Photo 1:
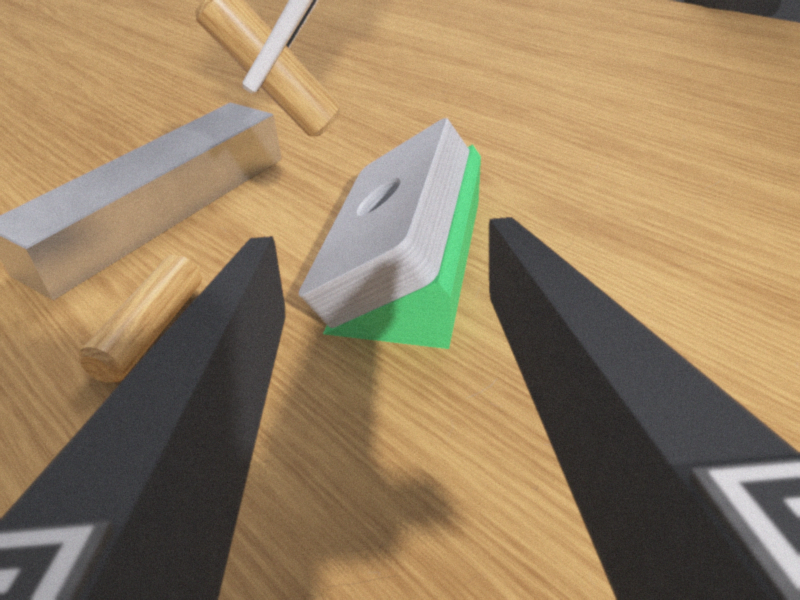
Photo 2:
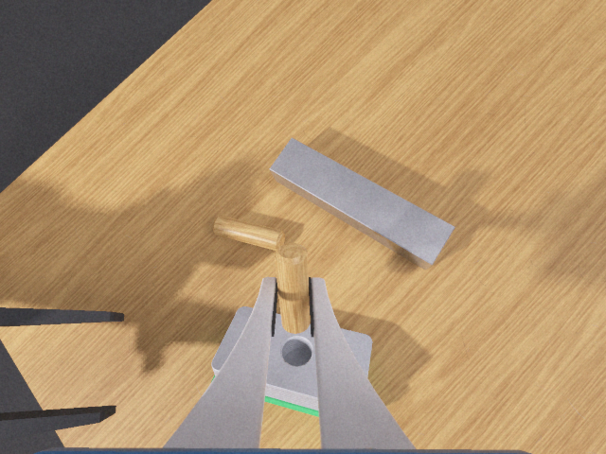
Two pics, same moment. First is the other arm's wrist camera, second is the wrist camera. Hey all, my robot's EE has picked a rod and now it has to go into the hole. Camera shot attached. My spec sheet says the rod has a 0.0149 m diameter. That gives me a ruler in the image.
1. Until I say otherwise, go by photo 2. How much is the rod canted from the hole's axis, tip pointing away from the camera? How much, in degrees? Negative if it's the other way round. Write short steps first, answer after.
If it were straight, the rod would be seen about 33° from end-on
It's seen about 38° from end-on
Its rear end leans 38 - 33 = 5° away from the camera, so its tip points towards the camera
Answer: -5
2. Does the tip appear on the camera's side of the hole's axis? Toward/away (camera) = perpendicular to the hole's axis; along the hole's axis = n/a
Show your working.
Photo 2: tip at (296, 324), hole at (297, 350)
Photo 1: tip at (328, 124), hole at (378, 196)
Let g be the gap along the axis, d the offset away from photo 2's camera, and s the offset to the right in photo 2
s ≈ -0.1 mm
In photo 2 it looks 13.2 mm out along the axis: 0.49 g + 0.87 d = 13.2
In photo 1 it looks 28.9 mm out along the axis: 0.96 g + 0.06 d + 0.28 s = 28.9
Solving: g = 30.2 mm, d = -1.9 mm
Answer: yes
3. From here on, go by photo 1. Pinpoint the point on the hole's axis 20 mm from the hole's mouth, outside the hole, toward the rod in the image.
(343, 152)
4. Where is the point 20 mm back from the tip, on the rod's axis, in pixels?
(284, 78)
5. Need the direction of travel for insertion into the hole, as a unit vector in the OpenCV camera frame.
[0.59, 0.68, 0.43]
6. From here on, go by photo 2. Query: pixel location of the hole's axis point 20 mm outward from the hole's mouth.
(296, 331)
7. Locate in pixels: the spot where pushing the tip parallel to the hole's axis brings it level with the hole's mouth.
(296, 353)
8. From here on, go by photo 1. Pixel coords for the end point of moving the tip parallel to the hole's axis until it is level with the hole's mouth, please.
(382, 193)
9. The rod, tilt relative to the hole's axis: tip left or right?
right
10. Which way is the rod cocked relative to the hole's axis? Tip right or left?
right
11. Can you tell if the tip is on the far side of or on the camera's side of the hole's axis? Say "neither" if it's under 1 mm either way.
neither
